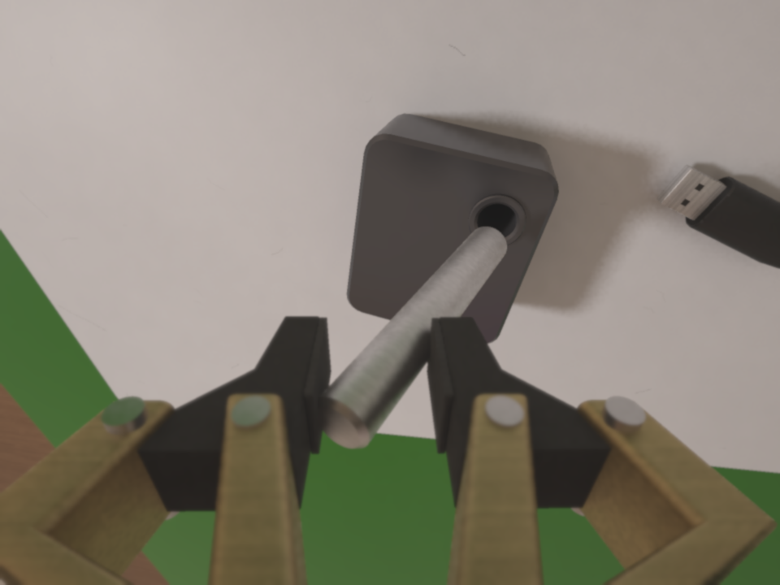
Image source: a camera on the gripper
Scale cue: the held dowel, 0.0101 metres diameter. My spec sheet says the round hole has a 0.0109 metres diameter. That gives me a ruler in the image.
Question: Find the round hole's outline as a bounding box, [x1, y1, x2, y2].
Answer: [477, 204, 516, 240]
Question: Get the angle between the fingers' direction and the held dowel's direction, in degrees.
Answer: 32°
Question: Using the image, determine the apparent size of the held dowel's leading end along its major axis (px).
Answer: 31 px
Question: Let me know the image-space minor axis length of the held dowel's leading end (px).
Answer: 27 px
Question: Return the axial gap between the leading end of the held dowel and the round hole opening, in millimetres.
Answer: 12 mm
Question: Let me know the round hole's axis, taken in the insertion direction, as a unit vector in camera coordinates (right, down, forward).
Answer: [0.22, -0.54, 0.81]
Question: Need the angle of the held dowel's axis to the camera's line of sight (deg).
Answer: 31°
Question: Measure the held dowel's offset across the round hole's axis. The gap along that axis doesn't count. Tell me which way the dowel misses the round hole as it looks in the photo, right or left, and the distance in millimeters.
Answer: Left, 2 millimeters
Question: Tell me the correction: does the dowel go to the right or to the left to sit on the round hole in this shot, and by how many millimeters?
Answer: To the right, 2 millimeters
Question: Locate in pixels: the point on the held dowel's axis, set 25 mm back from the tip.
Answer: (449,291)
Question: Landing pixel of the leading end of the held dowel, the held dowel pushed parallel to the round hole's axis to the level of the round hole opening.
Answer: (490,224)
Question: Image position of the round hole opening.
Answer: (496,223)
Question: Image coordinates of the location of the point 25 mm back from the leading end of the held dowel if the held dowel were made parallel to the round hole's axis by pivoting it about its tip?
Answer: (485,296)
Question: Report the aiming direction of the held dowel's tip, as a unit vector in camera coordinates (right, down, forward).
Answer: [0.51, -0.50, 0.70]
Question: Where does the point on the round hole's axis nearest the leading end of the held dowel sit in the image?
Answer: (495,241)
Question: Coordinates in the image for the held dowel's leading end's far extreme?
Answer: (488,257)
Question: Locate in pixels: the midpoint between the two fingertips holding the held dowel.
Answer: (379,345)
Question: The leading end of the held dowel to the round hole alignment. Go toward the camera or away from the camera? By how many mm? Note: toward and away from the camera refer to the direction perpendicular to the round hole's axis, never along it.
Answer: Toward, 1 mm
